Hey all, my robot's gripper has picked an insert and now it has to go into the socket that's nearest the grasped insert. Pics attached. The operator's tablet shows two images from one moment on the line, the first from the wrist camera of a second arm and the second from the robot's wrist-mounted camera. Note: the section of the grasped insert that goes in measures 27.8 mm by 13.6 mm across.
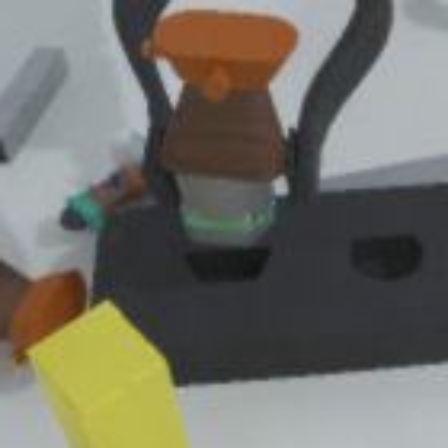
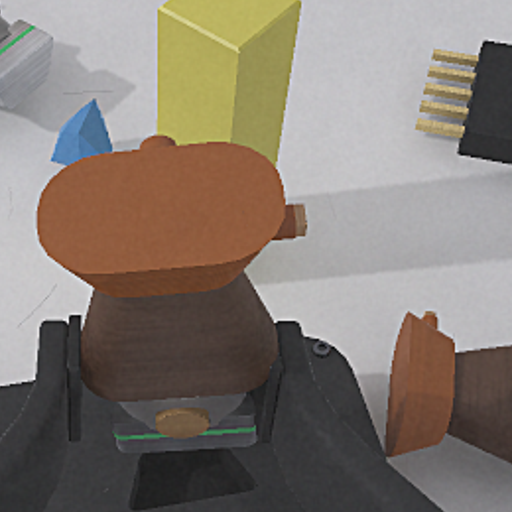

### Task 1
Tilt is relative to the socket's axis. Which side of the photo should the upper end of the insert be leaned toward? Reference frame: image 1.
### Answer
The left.
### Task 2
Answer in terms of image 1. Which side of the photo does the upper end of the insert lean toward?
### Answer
The right.
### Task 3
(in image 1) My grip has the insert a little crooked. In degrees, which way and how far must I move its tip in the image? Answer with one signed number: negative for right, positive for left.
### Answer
-5°
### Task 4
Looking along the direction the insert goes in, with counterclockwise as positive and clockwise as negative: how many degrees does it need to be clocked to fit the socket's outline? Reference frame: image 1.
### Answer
10°
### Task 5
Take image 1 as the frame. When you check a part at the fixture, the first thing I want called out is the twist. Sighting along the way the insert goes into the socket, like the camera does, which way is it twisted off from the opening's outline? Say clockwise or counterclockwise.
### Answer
clockwise
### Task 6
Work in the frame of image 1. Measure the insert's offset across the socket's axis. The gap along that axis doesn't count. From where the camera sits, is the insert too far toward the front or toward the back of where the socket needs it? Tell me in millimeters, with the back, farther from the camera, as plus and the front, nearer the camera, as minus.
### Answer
-3 mm
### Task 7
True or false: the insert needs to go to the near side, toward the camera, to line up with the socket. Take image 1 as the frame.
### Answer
False
